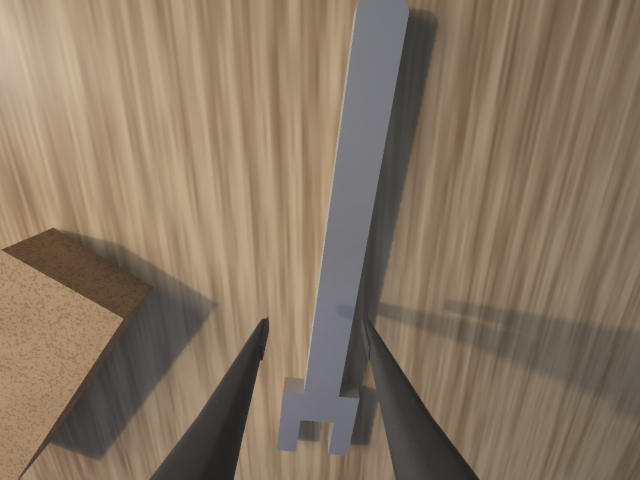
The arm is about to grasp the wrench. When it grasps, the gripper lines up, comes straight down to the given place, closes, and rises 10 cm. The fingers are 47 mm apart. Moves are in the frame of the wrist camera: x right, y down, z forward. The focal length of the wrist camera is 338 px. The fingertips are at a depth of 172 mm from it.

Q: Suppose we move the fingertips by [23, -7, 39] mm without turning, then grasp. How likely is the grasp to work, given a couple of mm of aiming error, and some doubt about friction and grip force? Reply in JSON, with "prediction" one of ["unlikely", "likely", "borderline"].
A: {"prediction": "borderline"}
